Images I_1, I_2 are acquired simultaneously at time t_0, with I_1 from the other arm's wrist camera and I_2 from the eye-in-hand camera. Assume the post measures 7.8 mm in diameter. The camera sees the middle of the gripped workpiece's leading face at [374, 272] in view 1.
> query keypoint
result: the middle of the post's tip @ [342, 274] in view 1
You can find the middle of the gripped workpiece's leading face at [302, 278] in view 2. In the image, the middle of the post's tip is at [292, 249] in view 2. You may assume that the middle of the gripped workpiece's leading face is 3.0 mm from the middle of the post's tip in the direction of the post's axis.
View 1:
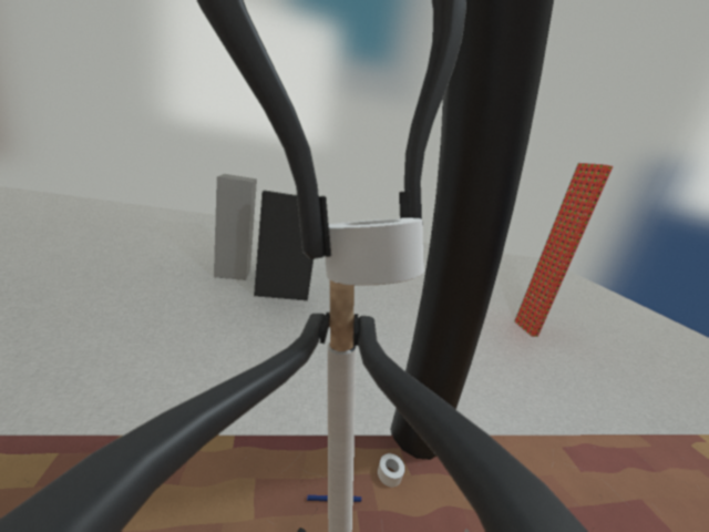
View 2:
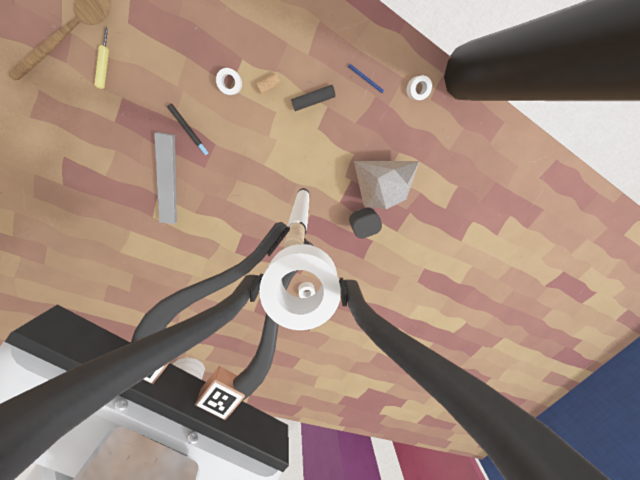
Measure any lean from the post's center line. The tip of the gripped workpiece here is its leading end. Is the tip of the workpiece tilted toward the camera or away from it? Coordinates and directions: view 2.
away
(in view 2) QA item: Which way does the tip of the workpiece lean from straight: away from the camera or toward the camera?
The tip leans 8° away from the camera.
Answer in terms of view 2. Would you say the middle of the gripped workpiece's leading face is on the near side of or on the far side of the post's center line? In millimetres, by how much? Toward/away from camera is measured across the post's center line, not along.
far side, 10.4 mm
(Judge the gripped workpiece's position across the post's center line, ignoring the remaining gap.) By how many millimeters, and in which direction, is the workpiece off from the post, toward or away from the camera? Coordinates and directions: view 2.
10.4 mm away from the camera
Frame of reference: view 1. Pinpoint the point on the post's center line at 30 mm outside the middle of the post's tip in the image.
[343, 174]
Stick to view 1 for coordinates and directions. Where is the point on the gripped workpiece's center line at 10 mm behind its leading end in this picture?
[372, 238]
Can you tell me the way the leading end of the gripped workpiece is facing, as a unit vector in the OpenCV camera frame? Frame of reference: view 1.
[0.07, 0.98, 0.17]
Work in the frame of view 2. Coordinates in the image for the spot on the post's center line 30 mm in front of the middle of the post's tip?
[285, 287]
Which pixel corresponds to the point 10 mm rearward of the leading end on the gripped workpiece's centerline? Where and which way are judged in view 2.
[300, 287]
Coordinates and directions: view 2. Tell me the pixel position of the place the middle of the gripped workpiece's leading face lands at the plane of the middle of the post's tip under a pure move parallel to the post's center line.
[302, 274]
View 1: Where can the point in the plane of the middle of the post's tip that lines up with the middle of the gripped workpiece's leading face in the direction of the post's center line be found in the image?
[374, 282]
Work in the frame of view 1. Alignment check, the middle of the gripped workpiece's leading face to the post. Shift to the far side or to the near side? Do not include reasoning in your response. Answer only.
far side
